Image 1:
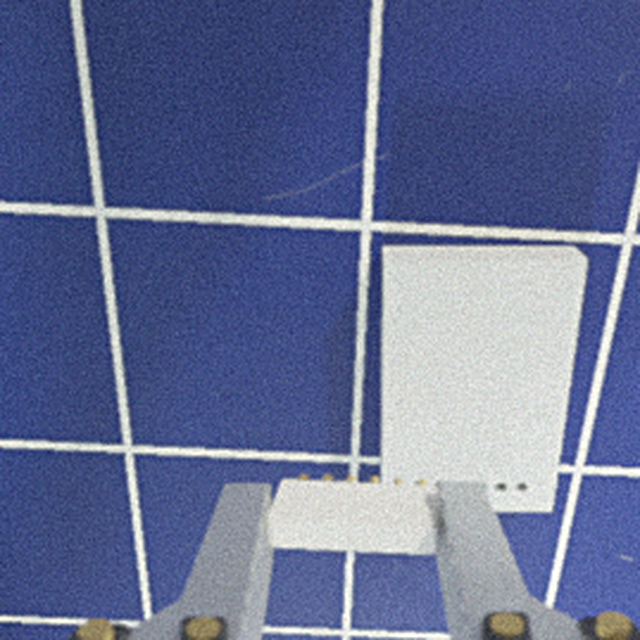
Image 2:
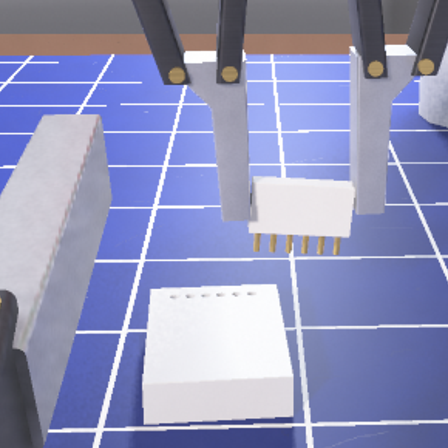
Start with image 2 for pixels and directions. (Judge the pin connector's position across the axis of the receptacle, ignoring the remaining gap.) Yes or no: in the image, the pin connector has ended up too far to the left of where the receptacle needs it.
No
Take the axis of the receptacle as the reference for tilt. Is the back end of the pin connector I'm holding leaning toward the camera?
Yes.
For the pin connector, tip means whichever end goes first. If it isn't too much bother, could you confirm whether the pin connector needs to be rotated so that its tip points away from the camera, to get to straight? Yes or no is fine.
No
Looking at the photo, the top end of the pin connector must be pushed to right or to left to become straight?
left
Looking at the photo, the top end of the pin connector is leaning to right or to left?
right
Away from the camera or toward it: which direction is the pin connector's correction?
Away from the camera.
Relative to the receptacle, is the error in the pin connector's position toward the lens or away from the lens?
Toward the lens
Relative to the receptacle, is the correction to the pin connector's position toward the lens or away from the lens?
Away from the lens
